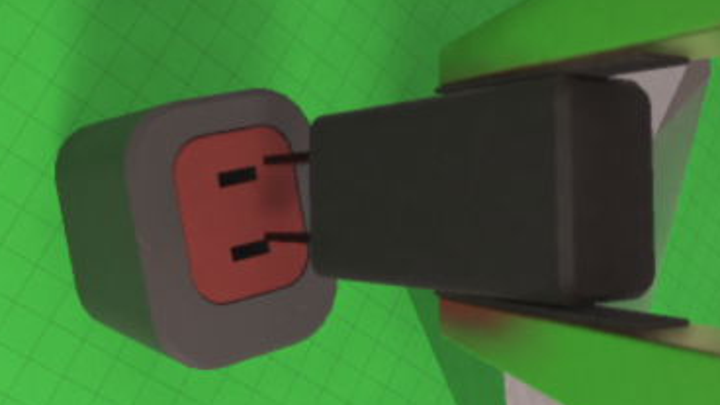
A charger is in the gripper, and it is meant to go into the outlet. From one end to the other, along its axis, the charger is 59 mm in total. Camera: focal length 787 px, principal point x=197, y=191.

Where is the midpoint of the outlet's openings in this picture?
x=244, y=213
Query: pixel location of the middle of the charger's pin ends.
x=278, y=198
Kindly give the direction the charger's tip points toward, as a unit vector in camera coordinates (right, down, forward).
[-0.50, 0.02, 0.86]
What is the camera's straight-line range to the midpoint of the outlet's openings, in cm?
13.3 cm
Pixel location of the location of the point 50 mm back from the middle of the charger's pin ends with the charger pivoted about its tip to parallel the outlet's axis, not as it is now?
x=507, y=201
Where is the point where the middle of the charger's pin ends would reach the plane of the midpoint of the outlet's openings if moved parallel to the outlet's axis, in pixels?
x=269, y=198
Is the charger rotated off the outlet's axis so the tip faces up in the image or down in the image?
down
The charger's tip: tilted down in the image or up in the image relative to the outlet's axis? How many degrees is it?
down, 2°
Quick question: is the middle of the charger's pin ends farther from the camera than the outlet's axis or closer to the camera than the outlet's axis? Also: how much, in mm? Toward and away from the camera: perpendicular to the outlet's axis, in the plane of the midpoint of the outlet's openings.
farther, 4.9 mm
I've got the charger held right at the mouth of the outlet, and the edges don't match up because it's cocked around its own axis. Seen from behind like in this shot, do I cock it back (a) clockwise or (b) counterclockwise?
b
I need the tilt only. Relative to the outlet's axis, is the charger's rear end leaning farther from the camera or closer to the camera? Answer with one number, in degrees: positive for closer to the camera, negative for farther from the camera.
-6
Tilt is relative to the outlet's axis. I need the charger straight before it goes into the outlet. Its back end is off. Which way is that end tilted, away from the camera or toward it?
Away from the camera.
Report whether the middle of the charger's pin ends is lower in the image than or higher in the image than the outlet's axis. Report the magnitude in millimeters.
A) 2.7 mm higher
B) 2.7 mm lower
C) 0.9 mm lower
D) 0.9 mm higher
A
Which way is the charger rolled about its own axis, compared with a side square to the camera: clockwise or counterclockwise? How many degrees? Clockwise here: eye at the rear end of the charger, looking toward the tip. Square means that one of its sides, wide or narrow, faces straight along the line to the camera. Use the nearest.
clockwise, 1°
